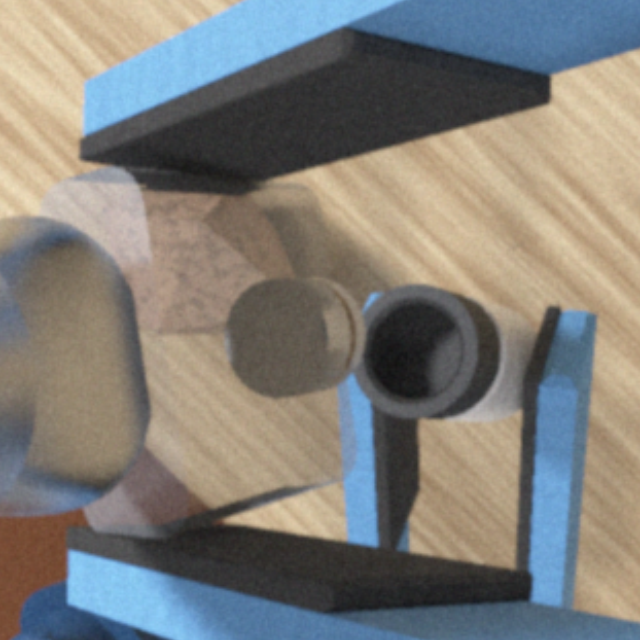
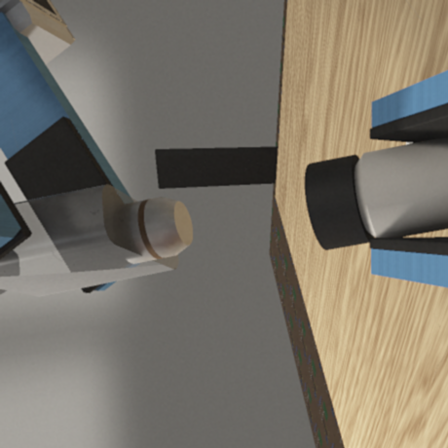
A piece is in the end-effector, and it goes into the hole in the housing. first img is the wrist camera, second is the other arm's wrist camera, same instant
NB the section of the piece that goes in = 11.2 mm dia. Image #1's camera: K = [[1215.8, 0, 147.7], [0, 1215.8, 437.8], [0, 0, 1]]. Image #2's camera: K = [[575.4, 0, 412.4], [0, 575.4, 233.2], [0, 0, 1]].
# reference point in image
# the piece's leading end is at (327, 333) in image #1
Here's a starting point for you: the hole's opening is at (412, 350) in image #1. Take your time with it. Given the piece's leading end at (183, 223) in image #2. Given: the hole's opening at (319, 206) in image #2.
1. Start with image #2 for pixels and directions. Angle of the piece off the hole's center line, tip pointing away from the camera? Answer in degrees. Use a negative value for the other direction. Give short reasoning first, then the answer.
Tip at (183, 223)
30 mm back along its center line: (22, 255)
If it were straight, that would be at (37, 250)
The difference has a component of 16.7 px closer to the camera
At about 4.08 px/mm, that's 16.7 / 4.08 = 4.1 mm
Its rear end leans asin(4.1 / 30) = 8° that way, so its tip points farther from the camera
=> 8
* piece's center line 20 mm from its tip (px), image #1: (217, 345)
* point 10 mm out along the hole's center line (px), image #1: (377, 345)
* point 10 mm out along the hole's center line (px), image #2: (266, 216)
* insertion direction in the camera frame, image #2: [0.98, -0.17, -0.11]
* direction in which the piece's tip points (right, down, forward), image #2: [0.98, -0.20, 0.02]
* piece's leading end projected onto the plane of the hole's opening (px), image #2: (318, 198)
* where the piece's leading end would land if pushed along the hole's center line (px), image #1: (425, 350)
